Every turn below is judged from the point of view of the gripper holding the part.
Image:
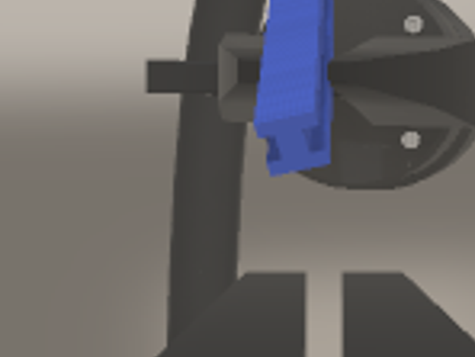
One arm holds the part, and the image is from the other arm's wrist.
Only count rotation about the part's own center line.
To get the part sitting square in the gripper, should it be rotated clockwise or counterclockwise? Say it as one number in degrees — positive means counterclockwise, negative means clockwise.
11
